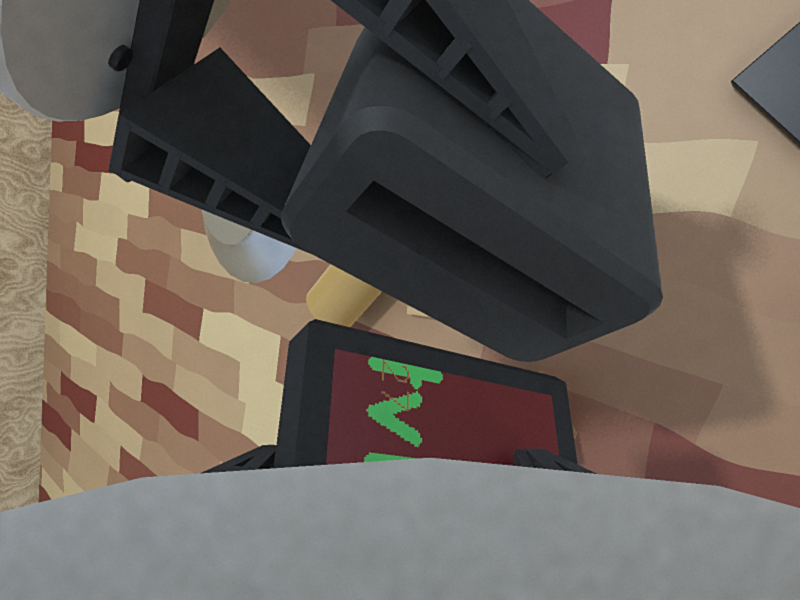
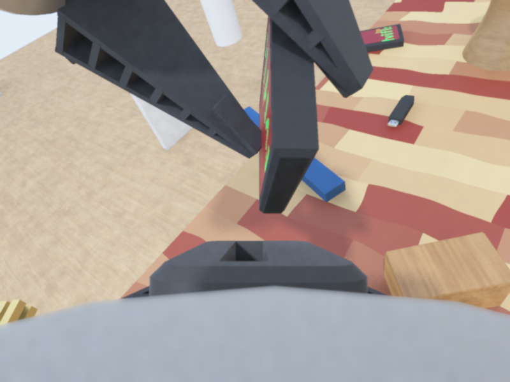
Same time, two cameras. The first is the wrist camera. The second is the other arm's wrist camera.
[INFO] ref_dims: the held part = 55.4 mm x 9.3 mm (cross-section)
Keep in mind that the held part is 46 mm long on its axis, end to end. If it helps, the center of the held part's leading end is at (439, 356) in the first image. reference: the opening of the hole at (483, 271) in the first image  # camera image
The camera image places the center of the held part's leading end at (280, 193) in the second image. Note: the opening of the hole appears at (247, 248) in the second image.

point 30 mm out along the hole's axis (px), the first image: (466, 419)
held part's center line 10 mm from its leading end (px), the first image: (441, 409)
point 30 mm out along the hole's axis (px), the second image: (247, 144)
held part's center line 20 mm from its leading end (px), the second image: (279, 130)
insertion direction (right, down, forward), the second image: [0.00, 1.00, -0.08]
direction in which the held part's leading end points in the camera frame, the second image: [0.00, 0.96, -0.29]
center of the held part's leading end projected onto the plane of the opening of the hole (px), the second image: (281, 248)
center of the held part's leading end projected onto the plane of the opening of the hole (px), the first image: (450, 289)

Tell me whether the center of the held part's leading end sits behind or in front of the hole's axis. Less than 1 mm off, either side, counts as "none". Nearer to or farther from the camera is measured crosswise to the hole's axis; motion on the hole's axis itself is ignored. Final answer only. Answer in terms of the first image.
behind

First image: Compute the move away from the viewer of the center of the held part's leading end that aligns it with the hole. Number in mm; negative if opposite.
-7

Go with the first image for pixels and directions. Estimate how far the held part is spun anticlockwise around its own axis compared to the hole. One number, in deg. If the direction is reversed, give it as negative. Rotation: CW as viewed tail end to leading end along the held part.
+2.4

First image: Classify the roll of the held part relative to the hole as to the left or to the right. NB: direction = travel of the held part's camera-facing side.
left

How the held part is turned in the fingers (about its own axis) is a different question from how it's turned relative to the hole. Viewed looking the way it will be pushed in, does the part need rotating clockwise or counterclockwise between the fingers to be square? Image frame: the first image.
counterclockwise

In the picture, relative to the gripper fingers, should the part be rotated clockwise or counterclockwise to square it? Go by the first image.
It should be rotated counterclockwise.

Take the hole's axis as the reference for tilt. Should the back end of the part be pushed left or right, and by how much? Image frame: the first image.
Left, 9.7°

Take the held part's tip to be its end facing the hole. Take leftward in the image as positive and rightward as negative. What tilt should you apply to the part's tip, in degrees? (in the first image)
-9.7°

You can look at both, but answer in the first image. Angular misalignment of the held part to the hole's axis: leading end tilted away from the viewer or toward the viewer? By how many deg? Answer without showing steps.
6.9° toward

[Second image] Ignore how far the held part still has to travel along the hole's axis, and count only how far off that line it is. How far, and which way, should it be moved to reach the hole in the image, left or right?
10 mm left
